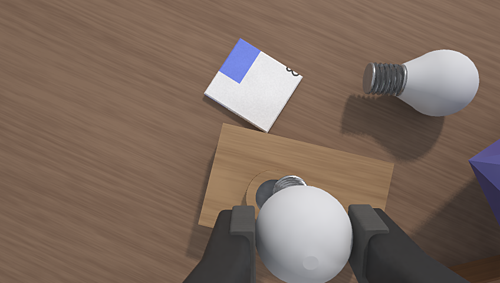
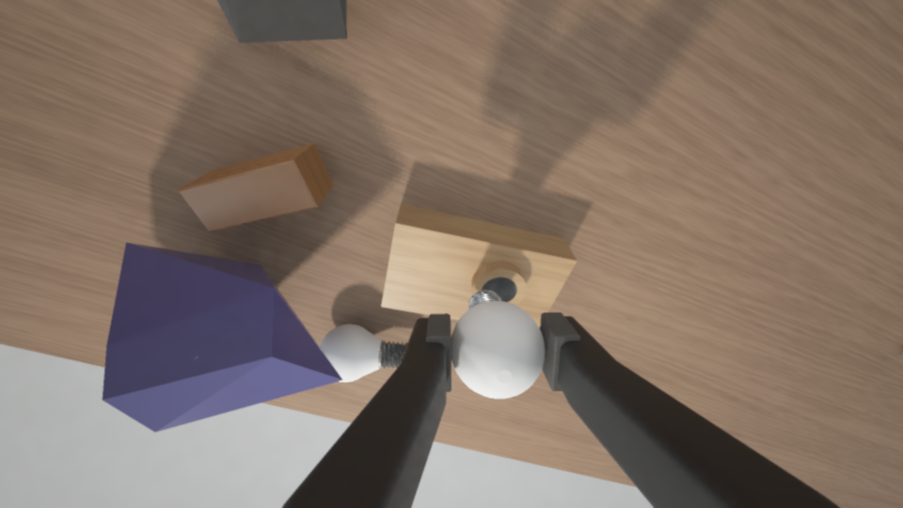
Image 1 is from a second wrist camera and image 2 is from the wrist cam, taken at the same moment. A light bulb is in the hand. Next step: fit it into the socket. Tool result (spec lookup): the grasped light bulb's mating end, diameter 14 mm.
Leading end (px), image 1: [290, 191]
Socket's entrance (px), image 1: [273, 197]
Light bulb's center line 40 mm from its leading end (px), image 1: [307, 251]
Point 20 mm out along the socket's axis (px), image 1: [277, 203]
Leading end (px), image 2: [485, 305]
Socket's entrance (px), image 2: [499, 291]
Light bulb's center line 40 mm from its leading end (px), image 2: [501, 365]
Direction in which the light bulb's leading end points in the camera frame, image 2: [0.00, -0.26, 0.97]
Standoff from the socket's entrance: 5 mm
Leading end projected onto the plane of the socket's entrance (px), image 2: [483, 296]
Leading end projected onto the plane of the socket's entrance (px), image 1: [289, 190]
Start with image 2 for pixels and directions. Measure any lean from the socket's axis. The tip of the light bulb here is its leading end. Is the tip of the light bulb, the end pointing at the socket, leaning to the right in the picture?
No
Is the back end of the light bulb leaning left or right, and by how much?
Right, 4°
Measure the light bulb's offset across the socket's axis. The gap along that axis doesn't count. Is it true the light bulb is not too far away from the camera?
No
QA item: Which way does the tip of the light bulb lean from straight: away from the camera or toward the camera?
The tip leans 18° away from the camera.
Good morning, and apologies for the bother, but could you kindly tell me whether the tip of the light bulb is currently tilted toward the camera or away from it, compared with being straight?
Away
